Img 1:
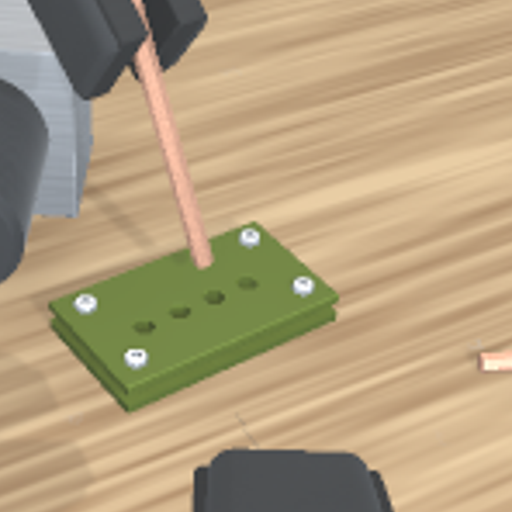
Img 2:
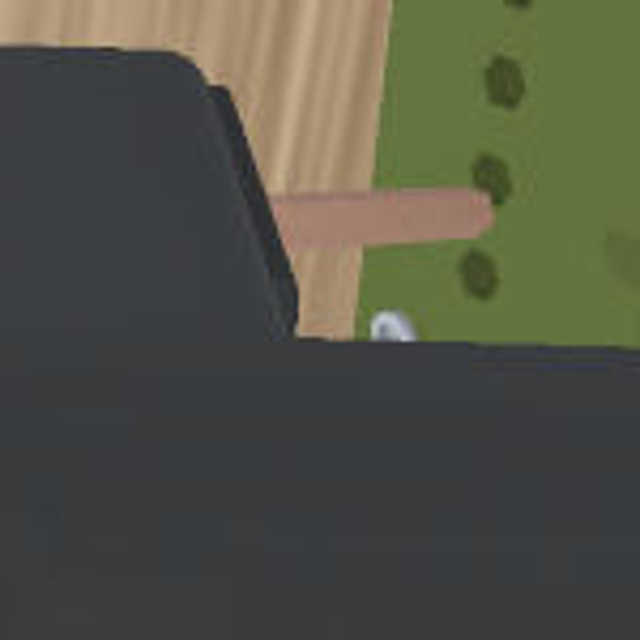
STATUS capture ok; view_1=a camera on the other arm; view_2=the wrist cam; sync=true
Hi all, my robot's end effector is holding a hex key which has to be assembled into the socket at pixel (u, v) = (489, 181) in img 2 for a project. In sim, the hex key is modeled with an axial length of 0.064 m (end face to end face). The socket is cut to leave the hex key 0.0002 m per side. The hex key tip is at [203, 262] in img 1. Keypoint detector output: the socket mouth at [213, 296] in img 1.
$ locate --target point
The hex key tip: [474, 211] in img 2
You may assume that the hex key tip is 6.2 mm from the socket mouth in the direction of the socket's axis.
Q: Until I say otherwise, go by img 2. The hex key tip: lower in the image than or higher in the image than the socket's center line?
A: Lower
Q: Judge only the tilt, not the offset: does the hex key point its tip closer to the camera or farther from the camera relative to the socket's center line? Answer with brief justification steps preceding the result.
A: Tip at [474, 211]
20 mm back along its center line: [328, 219]
If it were straight, that would be at [291, 262]
The difference has a component of 40.4 px closer to the camera
At about 8.95 px/mm, that's 40.4 / 8.95 = 4.5 mm
Its rear end leans asin(4.5 / 20) = 13° that way, so its tip points farther from the camera
Final answer: Farther
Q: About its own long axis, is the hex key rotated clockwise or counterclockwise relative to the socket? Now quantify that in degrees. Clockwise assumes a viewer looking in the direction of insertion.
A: 2° counterclockwise
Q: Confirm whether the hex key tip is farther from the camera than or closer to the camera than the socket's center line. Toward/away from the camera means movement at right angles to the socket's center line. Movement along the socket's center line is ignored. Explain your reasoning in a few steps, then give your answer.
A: Img 2: tip at [474, 211], socket at [489, 181]
Img 1: tip at [203, 262], socket at [213, 296]
Let g be the gap along the axis, d the offset away from img 2's camera, and s the offset downward in img 2
s ≈ 2.1 mm
In img 2 it looks 1.8 mm out along the axis: 0.7 g + 0.72 d - 0.01 s = 1.8
In img 1 it looks 6.7 mm out along the axis: 0.76 g - 0.23 d + 0.6 s = 6.7
Solving: g = 6.1 mm, d = -3.4 mm
Final answer: Closer
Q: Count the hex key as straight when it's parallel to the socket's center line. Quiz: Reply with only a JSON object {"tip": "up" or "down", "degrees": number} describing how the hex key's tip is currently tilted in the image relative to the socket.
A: {"tip": "down", "degrees": 7}
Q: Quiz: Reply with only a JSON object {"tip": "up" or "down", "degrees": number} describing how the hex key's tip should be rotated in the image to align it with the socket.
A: {"tip": "up", "degrees": 7}
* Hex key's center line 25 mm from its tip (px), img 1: [175, 164]
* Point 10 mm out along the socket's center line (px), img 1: [216, 258]
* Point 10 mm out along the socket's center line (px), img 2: [403, 203]
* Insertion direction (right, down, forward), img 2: [0.81, -0.14, 0.57]
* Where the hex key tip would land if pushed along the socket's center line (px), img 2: [526, 197]
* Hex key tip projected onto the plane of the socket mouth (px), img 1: [202, 285]
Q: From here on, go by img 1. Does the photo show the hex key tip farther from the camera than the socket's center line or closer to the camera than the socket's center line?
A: Farther
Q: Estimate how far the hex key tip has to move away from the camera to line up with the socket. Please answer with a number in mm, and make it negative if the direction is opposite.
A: -3.2
